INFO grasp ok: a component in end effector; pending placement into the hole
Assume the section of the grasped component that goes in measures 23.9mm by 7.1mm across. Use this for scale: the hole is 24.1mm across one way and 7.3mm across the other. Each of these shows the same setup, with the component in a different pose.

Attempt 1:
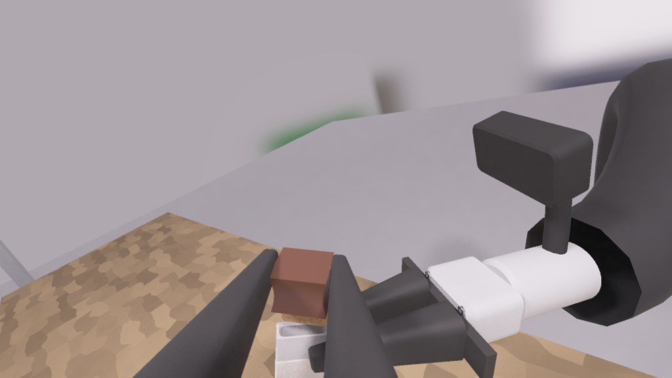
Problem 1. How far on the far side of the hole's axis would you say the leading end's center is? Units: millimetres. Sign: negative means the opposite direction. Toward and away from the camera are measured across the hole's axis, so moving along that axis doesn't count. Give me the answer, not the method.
-4.4

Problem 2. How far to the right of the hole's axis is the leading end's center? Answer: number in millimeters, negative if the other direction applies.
0.6

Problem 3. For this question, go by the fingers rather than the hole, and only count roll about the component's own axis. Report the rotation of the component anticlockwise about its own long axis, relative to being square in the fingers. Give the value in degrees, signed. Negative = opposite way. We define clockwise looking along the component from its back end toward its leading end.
-7.3

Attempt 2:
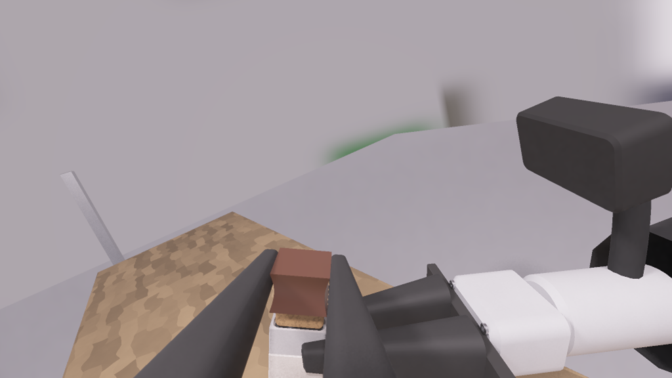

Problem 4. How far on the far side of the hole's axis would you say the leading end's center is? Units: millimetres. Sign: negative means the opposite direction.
0.0

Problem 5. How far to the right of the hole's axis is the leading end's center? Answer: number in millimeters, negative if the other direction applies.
0.0

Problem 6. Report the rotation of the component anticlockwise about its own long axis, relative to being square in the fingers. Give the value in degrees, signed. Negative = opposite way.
0.0

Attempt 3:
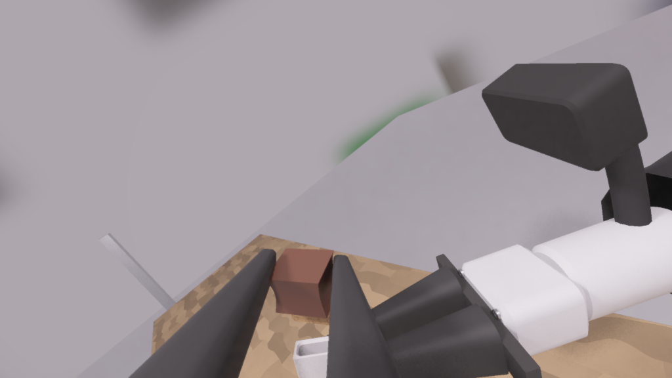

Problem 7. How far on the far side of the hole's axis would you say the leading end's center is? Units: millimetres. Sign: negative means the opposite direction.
2.4

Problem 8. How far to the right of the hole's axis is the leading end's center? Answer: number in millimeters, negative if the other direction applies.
0.6

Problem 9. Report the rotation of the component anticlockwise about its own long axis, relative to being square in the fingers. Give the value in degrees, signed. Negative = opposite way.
-15.0

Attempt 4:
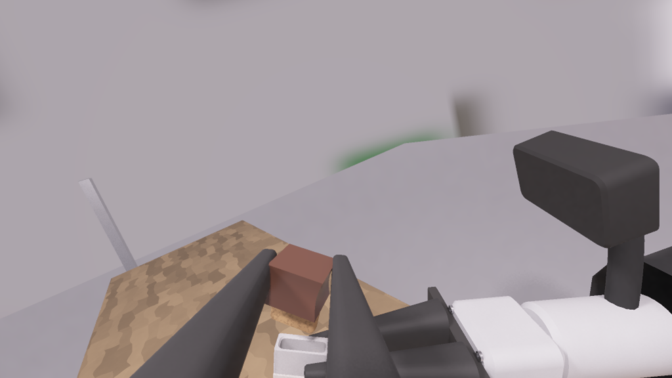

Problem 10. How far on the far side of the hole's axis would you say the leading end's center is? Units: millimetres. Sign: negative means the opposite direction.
-3.3

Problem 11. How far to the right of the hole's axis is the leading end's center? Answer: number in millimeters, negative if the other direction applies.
-5.7

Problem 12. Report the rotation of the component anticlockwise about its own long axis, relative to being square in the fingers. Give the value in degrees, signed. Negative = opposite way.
-15.4

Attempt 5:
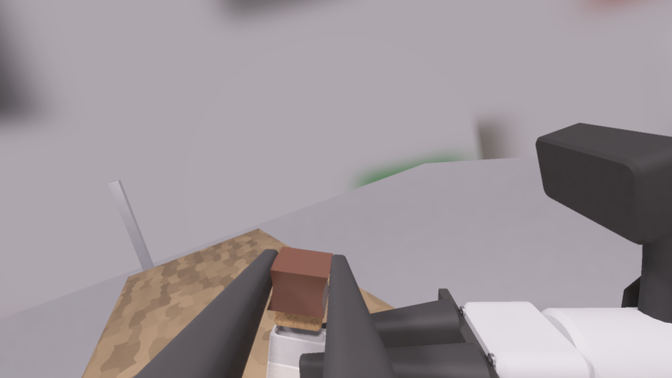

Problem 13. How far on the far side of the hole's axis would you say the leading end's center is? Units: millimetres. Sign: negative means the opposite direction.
0.3

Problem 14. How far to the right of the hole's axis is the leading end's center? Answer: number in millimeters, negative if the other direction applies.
-1.9

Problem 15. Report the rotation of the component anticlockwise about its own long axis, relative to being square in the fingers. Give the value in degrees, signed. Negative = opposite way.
-3.9

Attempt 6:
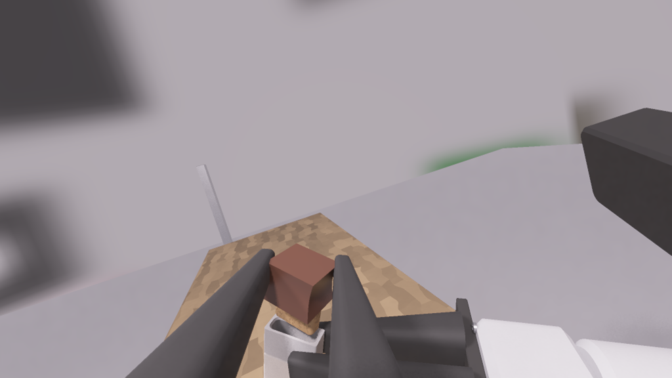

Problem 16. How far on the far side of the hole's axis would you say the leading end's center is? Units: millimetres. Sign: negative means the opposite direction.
1.8

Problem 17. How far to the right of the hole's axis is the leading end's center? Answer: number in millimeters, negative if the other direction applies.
0.7

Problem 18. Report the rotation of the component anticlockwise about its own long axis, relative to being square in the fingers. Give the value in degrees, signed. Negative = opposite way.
-29.3

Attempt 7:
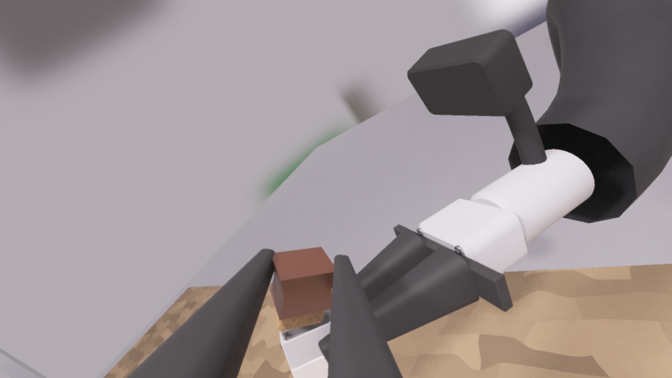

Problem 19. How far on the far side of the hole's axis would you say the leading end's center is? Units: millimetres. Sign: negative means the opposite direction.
0.0

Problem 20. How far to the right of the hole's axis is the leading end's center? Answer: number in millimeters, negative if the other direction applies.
-2.8

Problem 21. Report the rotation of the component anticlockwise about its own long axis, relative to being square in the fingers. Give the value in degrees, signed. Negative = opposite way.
23.2

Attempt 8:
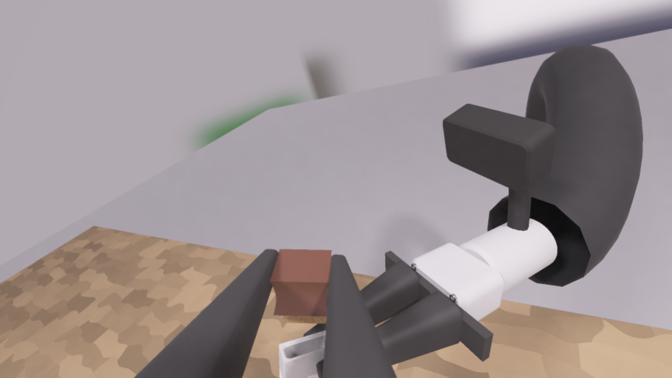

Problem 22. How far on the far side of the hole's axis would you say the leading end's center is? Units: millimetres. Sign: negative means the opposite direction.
3.8

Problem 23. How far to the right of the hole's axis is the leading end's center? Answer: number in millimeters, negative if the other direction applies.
-1.7

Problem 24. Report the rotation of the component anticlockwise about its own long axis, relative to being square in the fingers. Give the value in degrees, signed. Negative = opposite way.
0.3
